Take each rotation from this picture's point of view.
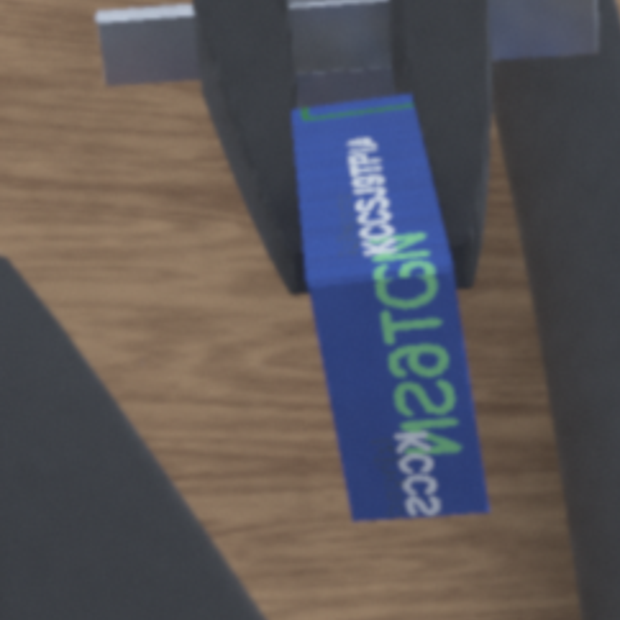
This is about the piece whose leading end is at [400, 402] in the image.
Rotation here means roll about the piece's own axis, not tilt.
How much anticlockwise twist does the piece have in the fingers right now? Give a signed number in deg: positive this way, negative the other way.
5
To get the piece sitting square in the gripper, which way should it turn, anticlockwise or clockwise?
clockwise
